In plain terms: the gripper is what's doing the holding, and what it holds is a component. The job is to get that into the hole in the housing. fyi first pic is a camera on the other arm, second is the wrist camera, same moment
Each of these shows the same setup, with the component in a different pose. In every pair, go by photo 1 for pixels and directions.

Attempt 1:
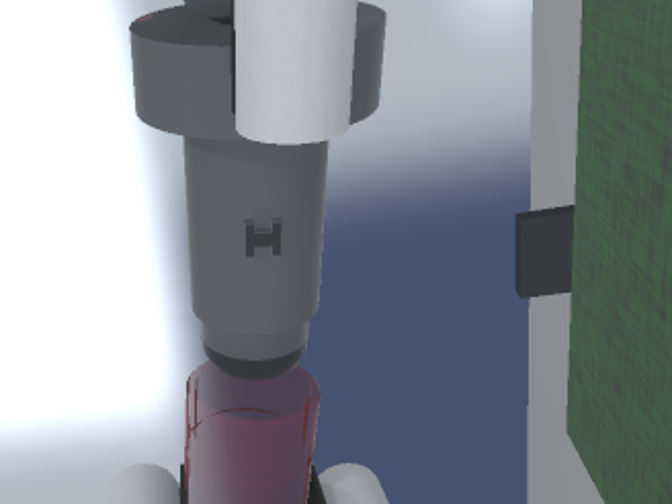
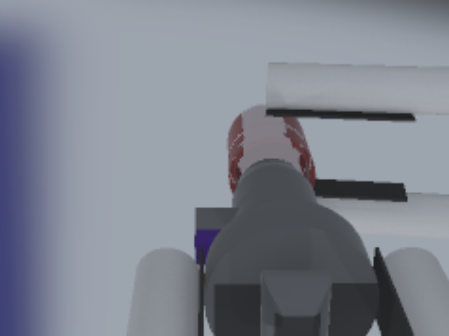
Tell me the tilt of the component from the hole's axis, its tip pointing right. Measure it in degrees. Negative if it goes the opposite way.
3

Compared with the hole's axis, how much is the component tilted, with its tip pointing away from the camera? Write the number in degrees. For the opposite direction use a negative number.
1

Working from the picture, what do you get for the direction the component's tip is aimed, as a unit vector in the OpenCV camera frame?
[0.06, 0.83, 0.55]

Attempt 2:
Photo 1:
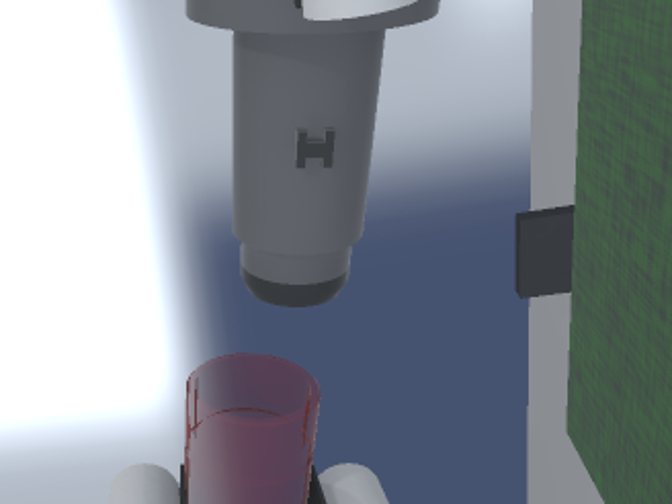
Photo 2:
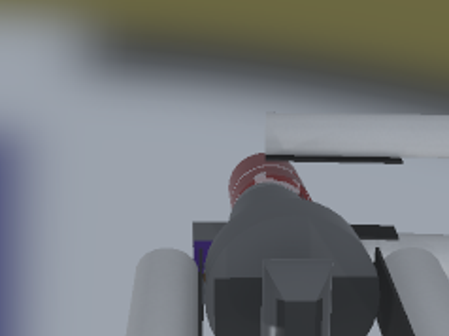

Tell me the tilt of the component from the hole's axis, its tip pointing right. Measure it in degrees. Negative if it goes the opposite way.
2

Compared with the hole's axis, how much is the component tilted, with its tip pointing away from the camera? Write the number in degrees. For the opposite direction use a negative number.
1

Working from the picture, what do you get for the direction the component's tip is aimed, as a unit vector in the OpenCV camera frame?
[0.04, 0.84, 0.54]

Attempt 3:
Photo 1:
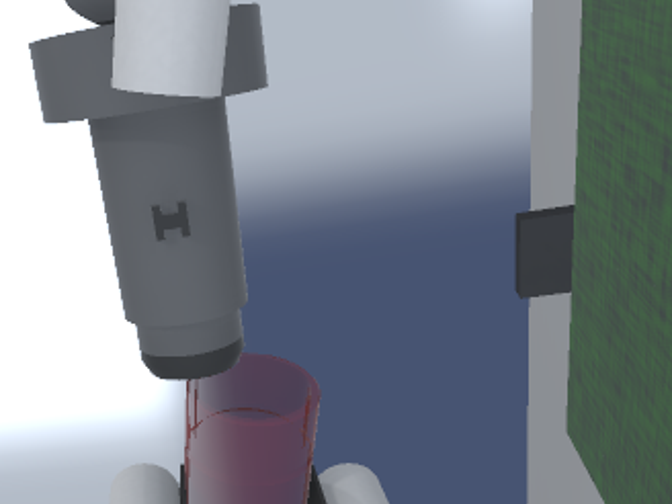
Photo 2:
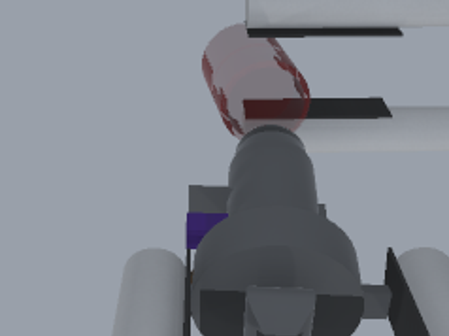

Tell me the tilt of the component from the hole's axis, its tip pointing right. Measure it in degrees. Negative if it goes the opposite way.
10

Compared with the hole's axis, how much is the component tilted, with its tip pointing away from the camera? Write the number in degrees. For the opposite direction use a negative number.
-11

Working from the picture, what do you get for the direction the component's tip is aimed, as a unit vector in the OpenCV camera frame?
[0.16, 0.92, 0.35]

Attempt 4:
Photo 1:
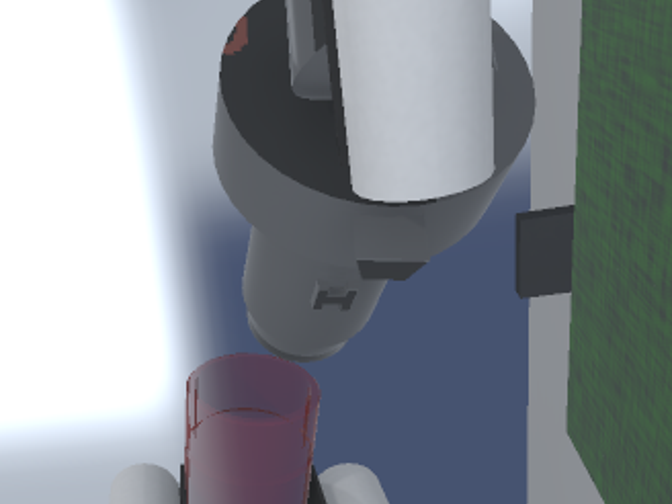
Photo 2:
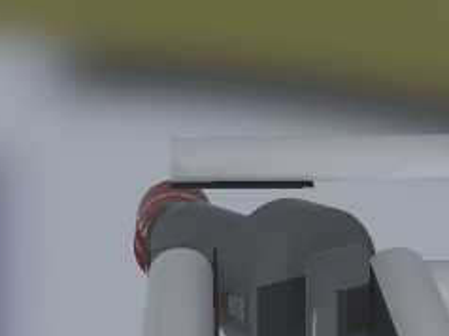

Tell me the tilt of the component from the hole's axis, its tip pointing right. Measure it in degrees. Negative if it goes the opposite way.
-5

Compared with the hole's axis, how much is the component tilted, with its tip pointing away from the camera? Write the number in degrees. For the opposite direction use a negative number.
32

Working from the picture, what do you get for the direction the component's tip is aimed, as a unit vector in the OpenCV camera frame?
[-0.01, 0.43, 0.90]

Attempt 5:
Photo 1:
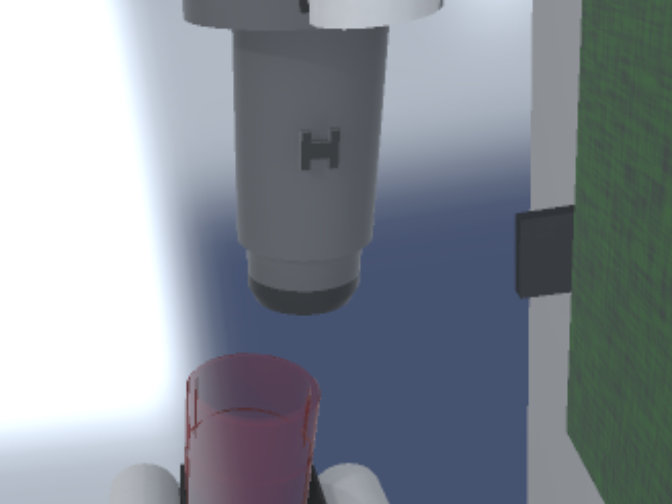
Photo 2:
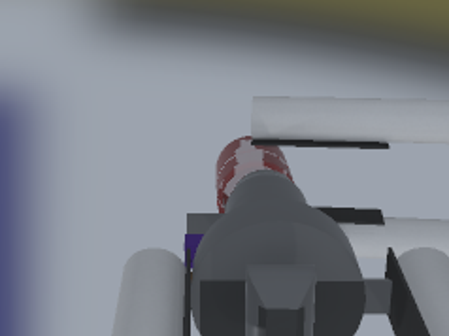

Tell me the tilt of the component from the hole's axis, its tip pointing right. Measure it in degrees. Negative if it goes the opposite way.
4

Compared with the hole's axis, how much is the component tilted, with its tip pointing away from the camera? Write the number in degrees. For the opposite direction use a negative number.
-1

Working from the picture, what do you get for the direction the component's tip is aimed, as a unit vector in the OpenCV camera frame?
[0.07, 0.85, 0.52]
